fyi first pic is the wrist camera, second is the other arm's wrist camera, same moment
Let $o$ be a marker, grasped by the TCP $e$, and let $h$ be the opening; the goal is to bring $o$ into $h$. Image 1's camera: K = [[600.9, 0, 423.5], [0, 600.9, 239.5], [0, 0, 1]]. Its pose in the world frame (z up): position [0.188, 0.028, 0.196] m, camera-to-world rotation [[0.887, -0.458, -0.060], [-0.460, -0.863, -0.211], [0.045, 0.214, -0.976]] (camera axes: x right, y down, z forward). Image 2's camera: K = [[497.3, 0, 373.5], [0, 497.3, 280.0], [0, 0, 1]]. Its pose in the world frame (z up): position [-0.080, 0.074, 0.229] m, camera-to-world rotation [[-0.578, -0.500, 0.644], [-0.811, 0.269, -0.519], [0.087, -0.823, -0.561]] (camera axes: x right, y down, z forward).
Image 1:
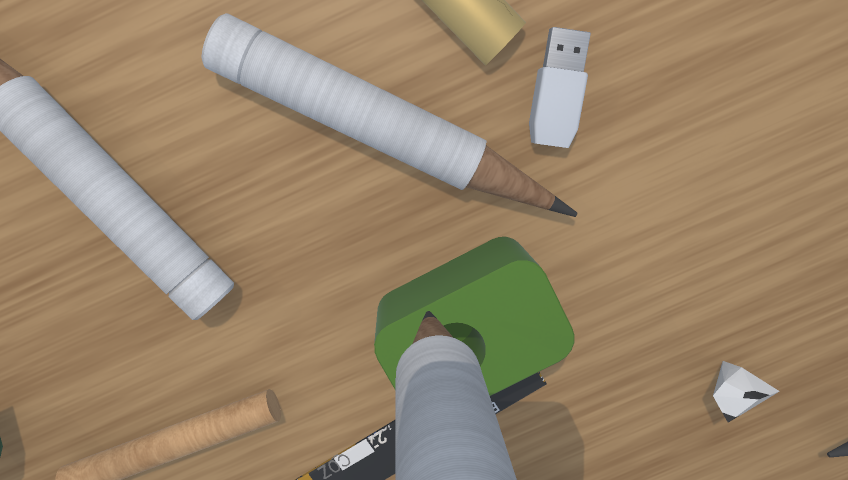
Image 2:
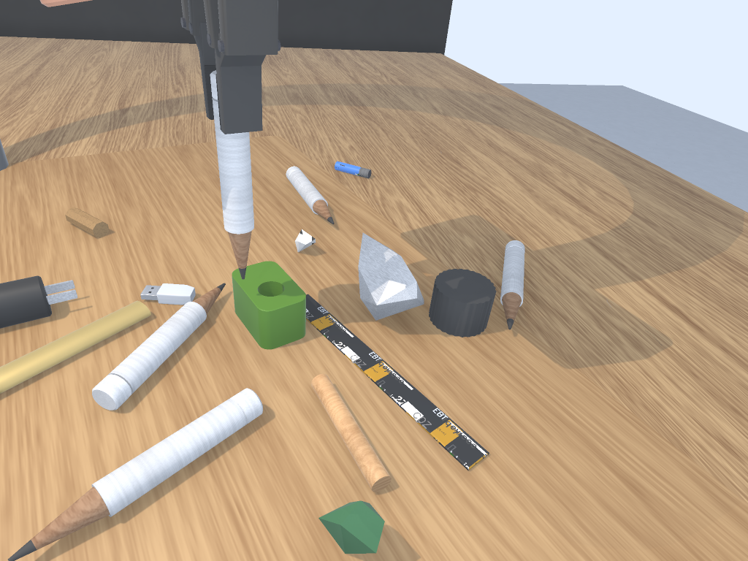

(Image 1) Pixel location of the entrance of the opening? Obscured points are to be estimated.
[455, 351]
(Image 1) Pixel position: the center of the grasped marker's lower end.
[428, 314]
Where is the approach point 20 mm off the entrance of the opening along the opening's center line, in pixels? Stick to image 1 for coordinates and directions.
[463, 381]
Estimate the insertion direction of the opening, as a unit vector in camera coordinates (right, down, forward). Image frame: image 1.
[-0.05, -0.21, 0.98]
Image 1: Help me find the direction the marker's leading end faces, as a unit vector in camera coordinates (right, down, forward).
[-0.05, -0.21, 0.98]
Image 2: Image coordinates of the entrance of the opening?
[271, 288]
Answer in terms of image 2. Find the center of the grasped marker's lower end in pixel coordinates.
[243, 278]
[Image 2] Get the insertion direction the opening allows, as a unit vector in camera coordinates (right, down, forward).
[-0.09, 0.82, 0.56]
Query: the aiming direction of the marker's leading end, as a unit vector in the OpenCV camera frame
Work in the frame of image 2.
[-0.09, 0.82, 0.56]
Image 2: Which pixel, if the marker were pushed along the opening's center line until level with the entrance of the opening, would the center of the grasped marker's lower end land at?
[244, 296]
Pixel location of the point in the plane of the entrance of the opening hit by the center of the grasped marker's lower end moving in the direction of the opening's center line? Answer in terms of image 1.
[425, 297]
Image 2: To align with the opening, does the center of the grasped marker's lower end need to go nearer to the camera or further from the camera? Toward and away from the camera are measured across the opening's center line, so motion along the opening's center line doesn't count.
Further
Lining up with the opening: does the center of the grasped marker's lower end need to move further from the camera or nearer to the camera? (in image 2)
Further
